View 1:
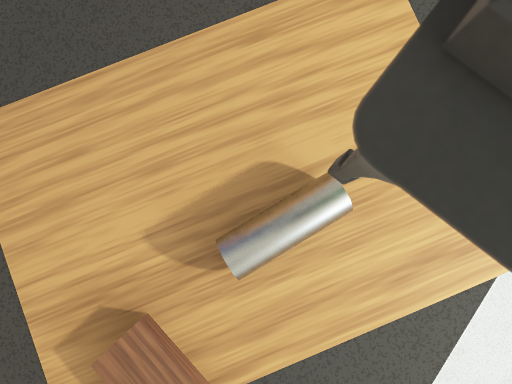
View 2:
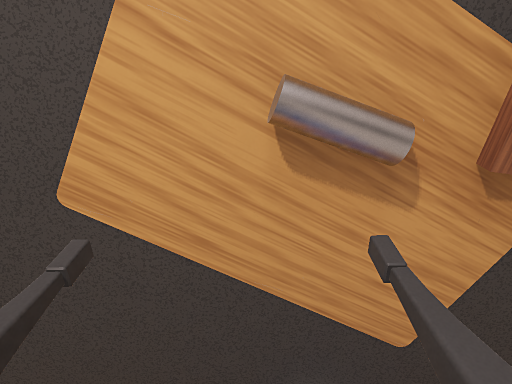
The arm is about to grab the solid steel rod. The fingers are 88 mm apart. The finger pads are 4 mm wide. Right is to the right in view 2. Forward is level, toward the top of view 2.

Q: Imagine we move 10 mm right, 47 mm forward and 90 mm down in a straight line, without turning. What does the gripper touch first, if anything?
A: Nothing
